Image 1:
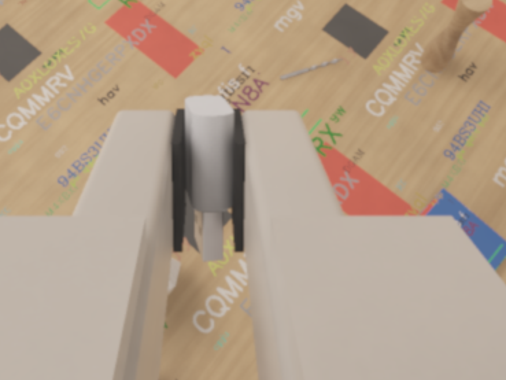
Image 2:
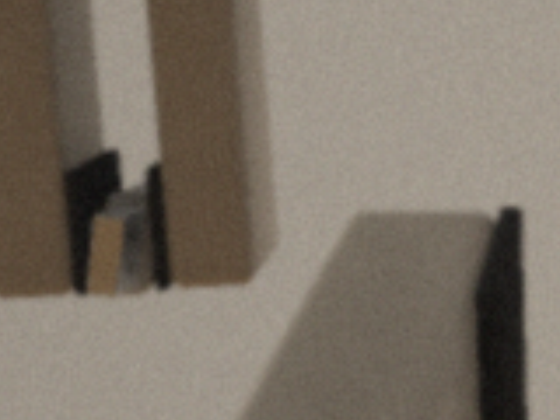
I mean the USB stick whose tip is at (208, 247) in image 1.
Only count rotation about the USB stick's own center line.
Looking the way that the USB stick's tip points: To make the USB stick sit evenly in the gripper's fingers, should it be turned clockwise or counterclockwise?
clockwise
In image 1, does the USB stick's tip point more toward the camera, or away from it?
away
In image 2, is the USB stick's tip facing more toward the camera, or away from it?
toward
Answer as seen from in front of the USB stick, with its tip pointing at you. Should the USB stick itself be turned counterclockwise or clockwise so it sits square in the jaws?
counterclockwise
